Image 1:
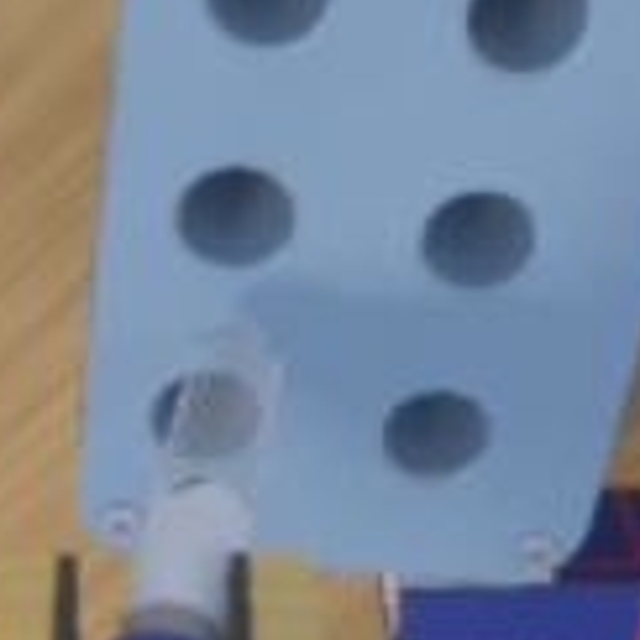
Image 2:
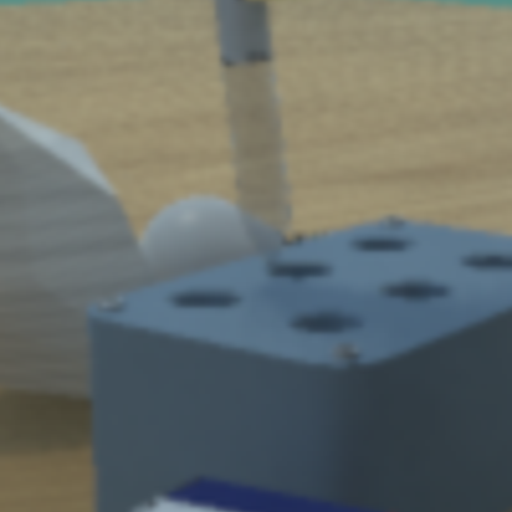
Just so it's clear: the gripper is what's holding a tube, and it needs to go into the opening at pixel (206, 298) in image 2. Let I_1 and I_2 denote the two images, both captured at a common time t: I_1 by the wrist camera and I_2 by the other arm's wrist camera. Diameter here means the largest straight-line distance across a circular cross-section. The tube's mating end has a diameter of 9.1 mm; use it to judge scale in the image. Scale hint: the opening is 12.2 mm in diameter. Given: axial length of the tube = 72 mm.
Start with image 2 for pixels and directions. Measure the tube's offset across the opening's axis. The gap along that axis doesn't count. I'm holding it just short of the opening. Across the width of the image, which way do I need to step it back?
To the left.

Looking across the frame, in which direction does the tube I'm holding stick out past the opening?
To the right.

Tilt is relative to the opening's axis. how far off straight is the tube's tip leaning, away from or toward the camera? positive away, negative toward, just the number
-8°

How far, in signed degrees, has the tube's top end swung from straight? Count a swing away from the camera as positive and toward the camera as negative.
+8°

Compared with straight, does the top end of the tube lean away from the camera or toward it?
away

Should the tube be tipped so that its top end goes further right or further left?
right

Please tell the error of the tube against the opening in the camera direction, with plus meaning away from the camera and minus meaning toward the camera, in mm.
+10.1 mm
